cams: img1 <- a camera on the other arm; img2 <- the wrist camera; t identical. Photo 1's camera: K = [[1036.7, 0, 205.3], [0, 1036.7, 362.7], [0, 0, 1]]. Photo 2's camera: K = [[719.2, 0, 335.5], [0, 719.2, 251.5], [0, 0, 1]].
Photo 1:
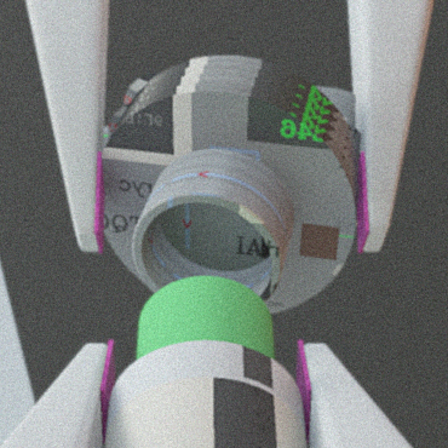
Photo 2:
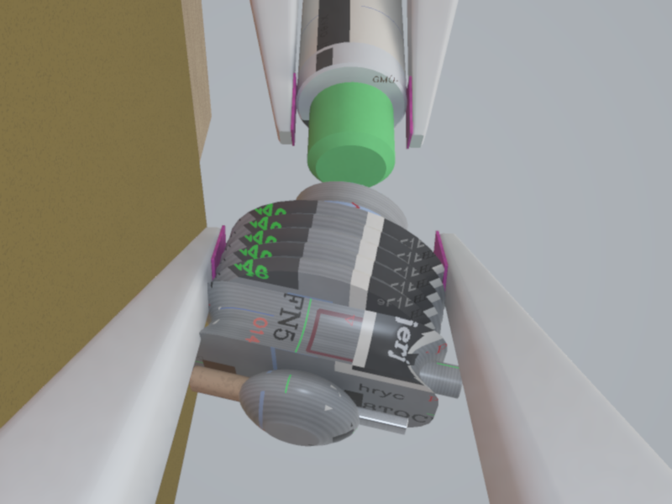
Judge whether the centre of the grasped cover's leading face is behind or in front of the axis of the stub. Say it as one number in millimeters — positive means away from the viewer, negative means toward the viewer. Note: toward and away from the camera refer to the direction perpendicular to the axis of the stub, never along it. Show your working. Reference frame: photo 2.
Photo 2: leading end at [350, 218], stub at [351, 169]
Photo 1: leading end at [205, 259], stub at [205, 319]
Let g be the gap along the axis, d the offset away from photo 2's camera, and s the offset to the right in photo 2
s ≈ 0.0 mm
In photo 2 it looks 10.1 mm out along the axis: 0.76 g + 0.64 d = 10.1
In photo 1 it looks 9.4 mm out along the axis: 0.65 g - 0.76 d + 0.03 s = 9.4
Solving: g = 13.8 mm, d = -0.6 mm
Final answer: -0.6
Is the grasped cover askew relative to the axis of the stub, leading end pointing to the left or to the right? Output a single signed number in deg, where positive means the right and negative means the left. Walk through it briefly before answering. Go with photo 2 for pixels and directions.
Leading end at [350, 218]
30 mm back along its center line: [315, 347]
If it were straight, that would be at [349, 350]
The difference has a component of 34.3 px to the left
At about 5.45 px/mm, that's 34.3 / 5.45 = 6.3 mm
Its tail end leans asin(6.3 / 30) = 12° that way, so its leading end points to the right
Final answer: 12
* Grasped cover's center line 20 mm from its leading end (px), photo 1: [230, 190]
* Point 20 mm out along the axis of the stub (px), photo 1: [205, 239]
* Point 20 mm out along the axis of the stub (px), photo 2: [350, 245]
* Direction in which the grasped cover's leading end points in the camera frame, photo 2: [0.23, -0.81, 0.54]
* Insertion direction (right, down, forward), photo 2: [0.02, -0.83, 0.55]
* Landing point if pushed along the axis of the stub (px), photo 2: [351, 167]
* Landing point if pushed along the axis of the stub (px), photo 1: [205, 316]
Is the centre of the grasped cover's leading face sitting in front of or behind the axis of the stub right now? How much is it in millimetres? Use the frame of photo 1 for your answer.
0.7 mm in front
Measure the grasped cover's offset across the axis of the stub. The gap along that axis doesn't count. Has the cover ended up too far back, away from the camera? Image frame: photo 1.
No
